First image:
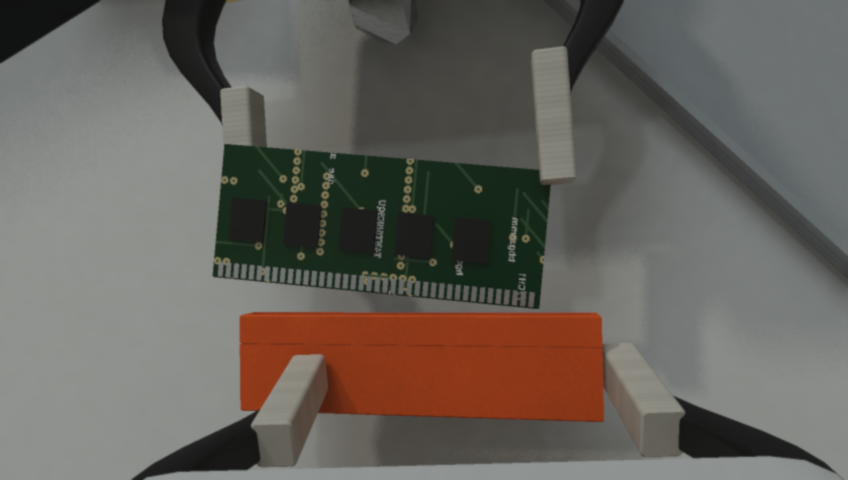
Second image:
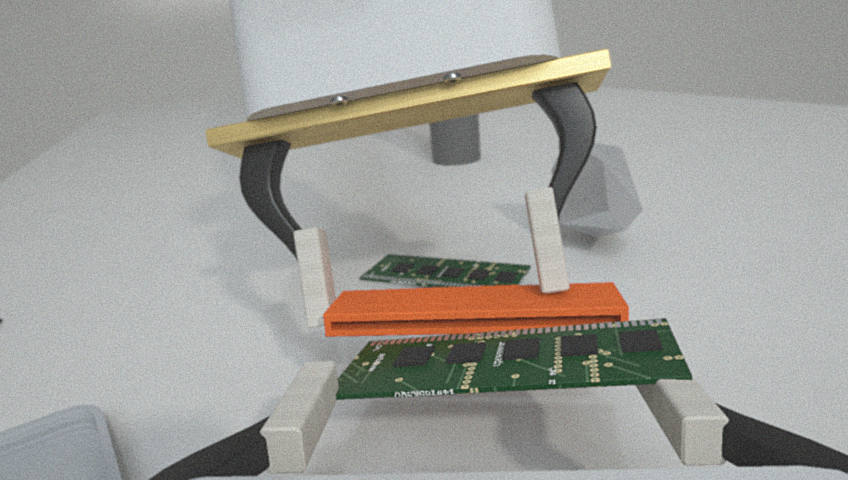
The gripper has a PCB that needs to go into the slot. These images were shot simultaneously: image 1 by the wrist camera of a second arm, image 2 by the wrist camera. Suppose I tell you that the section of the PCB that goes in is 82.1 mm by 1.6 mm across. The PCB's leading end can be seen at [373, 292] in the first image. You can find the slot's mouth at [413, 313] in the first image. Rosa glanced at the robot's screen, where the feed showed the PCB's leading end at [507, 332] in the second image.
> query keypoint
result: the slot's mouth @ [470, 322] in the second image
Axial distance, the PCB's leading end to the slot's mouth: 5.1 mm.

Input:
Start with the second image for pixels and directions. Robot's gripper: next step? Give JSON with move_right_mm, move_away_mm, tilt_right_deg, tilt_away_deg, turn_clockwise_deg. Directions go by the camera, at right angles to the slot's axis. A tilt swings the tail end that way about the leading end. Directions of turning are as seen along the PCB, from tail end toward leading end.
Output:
{"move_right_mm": -10.5, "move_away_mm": -0.3, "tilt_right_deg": 6, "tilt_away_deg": 0, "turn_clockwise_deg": 6}
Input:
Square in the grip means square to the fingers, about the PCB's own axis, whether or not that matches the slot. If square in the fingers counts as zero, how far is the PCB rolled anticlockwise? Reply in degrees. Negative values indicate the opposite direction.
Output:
6
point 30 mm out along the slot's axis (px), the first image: [411, 191]
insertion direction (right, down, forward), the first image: [0.02, 1.00, -0.02]
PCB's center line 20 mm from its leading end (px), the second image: [499, 363]
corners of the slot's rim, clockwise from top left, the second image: [333, 321], [617, 314], [617, 323], [334, 330]
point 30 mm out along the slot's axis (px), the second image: [464, 367]
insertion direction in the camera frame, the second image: [0.13, -0.22, 0.97]
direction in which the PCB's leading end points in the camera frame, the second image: [0.24, -0.22, 0.95]
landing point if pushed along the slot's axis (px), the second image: [507, 326]
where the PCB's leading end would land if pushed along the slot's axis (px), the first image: [373, 313]
